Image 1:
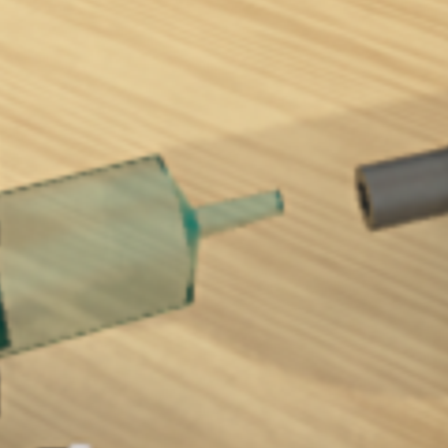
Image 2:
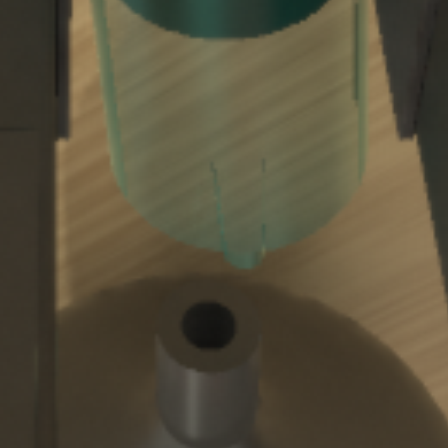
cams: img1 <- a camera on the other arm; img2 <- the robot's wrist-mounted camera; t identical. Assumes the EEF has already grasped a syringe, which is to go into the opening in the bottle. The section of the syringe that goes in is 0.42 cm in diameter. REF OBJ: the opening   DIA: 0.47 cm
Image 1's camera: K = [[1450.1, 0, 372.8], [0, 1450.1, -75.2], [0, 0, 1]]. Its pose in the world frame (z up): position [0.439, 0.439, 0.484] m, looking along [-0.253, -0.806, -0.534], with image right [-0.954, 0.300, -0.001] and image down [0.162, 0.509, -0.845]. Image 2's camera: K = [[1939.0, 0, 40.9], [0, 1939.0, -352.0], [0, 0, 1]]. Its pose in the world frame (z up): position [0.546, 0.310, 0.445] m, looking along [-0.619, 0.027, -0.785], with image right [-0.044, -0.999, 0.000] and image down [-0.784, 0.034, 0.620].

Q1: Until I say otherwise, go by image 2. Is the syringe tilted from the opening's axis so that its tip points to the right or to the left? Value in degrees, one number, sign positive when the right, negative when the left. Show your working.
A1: Tip at [244, 251]
20 mm back along its center line: [234, 95]
If it were straight, that would be at [249, 94]
The difference has a component of 14.8 px to the left
At about 13.32 px/mm, that's 14.8 / 13.32 = 1.1 mm
Its back end leans asin(1.1 / 20) = 3° that way, so its tip points to the right
Answer: 3

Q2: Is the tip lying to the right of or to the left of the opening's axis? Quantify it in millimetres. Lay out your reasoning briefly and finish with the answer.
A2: Tip at [244, 251], opening at [208, 325]
Gap along the axis ≈ 10.8 mm
Pushed straight in, it lands at [241, 325]
Its miss has a component of 32.5 px to the right
Scale that way ≈ 11.78 px/mm
Offset = 32.5 / 11.78 = 2.8 mm
Answer: 2.8 mm right

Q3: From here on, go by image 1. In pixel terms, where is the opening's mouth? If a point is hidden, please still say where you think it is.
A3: [364, 198]

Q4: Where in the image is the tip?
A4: [280, 201]

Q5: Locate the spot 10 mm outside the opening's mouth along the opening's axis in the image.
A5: [291, 214]

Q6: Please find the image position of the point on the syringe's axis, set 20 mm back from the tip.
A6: [131, 240]

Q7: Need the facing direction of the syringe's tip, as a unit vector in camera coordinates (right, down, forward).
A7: [0.94, -0.19, 0.30]

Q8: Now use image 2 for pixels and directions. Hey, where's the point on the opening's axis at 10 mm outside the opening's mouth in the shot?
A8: [210, 256]

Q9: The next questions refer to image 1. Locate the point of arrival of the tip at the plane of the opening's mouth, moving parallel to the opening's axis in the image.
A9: [358, 184]
